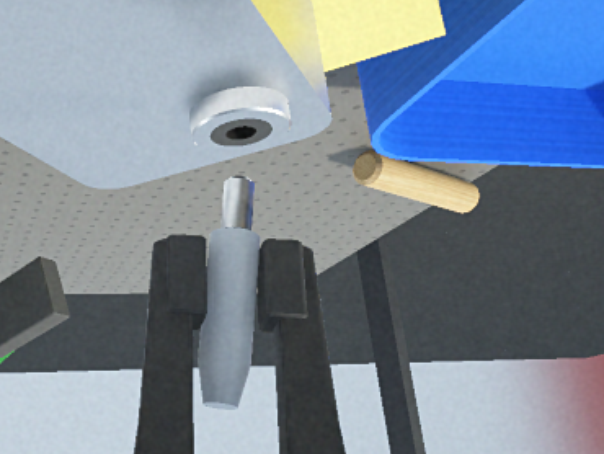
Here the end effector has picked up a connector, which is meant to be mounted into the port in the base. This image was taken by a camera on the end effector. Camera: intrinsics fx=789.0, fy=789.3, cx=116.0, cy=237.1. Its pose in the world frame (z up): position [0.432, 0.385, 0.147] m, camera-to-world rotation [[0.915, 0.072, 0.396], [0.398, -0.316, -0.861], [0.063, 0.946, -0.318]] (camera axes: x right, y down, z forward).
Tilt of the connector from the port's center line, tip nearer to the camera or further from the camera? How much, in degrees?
further, 4.6°
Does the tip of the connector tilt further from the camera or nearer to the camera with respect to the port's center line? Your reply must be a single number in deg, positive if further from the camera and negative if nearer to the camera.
4.6
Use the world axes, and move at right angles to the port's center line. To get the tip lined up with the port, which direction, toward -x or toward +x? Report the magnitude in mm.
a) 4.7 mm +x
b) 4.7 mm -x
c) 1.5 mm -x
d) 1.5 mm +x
a
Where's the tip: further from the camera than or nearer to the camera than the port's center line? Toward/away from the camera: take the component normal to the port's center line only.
nearer
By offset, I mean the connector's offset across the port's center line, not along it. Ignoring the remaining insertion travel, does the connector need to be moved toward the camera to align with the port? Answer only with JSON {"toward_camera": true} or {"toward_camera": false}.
{"toward_camera": false}
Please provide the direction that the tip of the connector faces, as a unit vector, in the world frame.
[0.20, 0.04, -0.98]
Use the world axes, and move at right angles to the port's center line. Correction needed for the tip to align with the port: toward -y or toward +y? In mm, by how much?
-y, 4.5 mm
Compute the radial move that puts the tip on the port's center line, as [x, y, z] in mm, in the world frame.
[4.7, -4.5, 0.0]
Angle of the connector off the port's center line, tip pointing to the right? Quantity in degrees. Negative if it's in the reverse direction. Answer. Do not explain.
10.6
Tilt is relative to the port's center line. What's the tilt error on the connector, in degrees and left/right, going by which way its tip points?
10.6° right
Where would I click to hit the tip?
(239, 180)
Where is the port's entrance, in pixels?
(241, 132)
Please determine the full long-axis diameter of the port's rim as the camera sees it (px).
31 px
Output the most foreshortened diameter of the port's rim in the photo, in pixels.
13 px
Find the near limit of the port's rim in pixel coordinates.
(240, 126)
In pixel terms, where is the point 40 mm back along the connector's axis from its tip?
(220, 402)
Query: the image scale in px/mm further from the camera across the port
2.2
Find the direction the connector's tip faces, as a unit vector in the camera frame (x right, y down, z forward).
[0.13, -0.93, 0.35]
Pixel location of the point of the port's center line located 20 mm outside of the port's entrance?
(253, 231)
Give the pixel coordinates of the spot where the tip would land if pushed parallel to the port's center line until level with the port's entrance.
(232, 119)
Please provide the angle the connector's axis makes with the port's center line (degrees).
11.5°
